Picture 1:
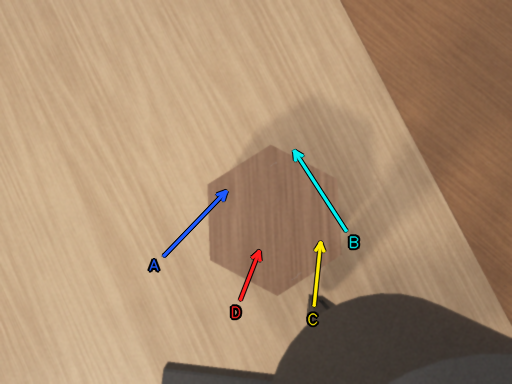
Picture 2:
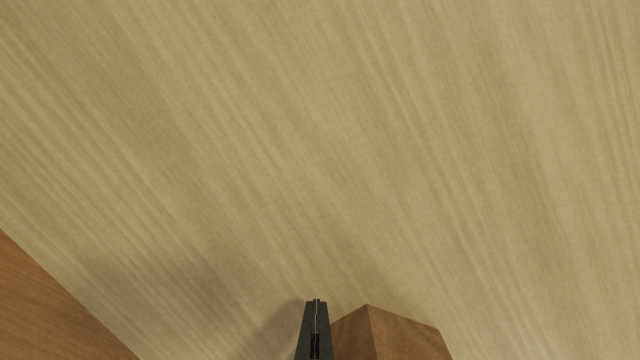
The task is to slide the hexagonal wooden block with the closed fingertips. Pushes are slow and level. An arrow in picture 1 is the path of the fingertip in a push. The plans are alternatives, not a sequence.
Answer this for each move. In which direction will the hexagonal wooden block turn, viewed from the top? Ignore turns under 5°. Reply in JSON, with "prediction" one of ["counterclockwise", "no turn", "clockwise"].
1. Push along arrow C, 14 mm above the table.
{"prediction": "counterclockwise"}
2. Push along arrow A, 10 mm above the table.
{"prediction": "clockwise"}
